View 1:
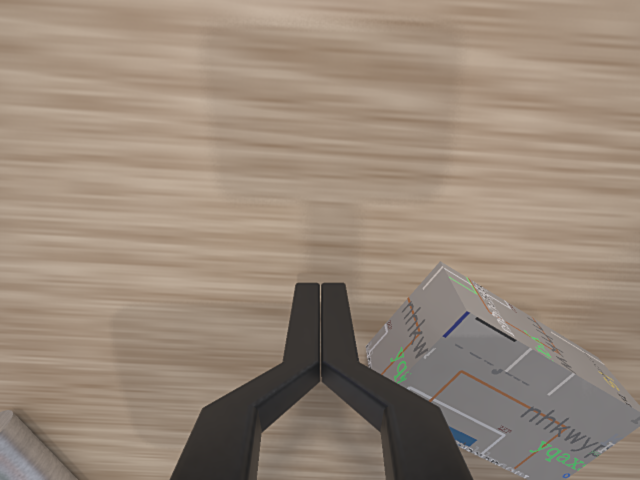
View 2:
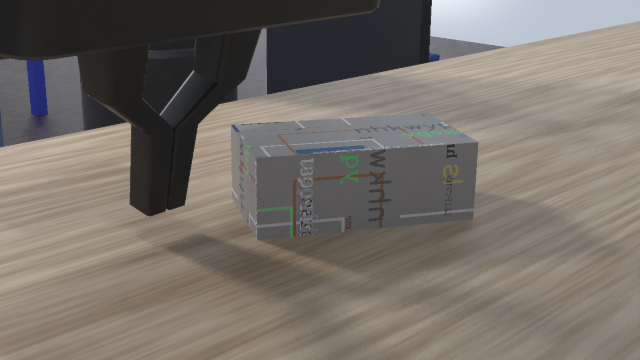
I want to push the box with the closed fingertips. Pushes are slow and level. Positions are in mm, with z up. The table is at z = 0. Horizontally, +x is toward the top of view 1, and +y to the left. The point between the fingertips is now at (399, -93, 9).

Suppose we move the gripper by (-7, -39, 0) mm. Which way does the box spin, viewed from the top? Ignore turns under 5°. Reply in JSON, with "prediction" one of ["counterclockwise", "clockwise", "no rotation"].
{"prediction": "clockwise"}

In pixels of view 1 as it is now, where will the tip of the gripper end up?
(447, 314)

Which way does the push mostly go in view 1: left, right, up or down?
right

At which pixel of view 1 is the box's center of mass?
(497, 379)

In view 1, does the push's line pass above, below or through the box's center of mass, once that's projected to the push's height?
Above it

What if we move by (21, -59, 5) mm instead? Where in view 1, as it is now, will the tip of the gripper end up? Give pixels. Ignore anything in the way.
(544, 238)

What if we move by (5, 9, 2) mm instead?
(289, 283)
